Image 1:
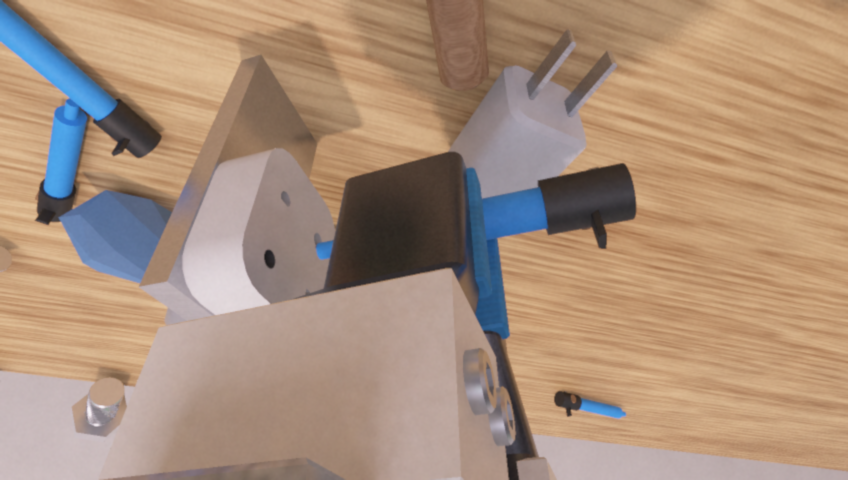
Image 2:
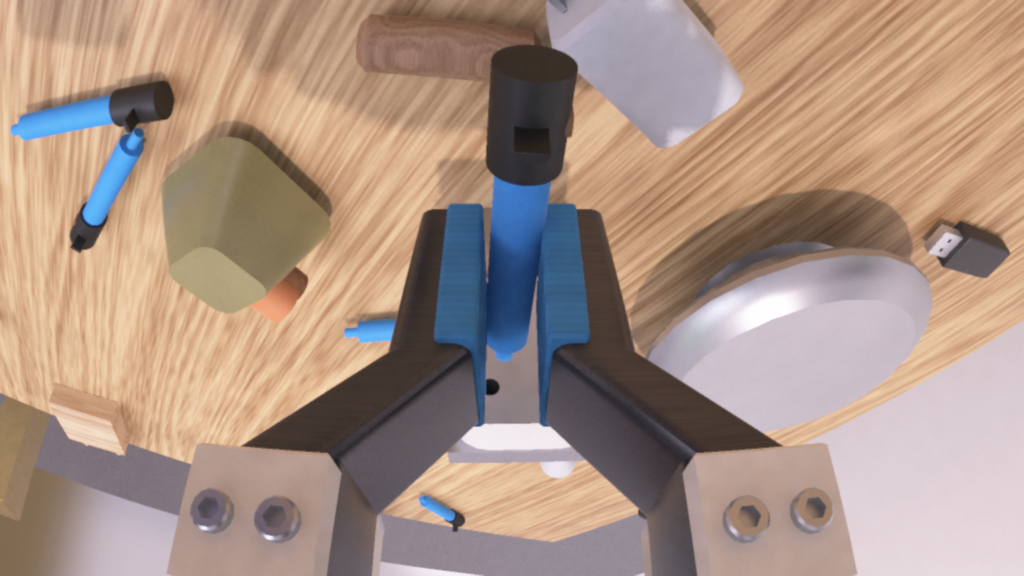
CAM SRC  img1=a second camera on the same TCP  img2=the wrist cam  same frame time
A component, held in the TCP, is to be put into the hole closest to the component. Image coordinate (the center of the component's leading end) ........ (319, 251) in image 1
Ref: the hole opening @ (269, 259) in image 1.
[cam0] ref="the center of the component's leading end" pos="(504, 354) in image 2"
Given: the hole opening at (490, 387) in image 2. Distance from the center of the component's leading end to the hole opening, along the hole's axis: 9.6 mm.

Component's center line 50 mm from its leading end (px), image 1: (566, 203)
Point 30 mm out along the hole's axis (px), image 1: (408, 233)
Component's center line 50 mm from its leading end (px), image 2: (527, 135)
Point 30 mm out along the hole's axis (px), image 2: (488, 299)
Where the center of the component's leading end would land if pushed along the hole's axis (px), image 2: (503, 378)
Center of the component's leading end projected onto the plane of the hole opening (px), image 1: (279, 258)
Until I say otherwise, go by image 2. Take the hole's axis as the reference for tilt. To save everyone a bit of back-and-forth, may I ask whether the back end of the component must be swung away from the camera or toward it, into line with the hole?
Toward
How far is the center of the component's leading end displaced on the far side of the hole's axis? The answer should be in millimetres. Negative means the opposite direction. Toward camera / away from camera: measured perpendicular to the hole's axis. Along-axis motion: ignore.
2.0
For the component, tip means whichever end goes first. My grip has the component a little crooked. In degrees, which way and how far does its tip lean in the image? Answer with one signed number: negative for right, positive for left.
3°
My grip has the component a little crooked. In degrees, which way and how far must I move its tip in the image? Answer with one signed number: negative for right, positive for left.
-3°
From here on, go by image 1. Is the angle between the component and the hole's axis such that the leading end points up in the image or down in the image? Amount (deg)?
Down, 1°
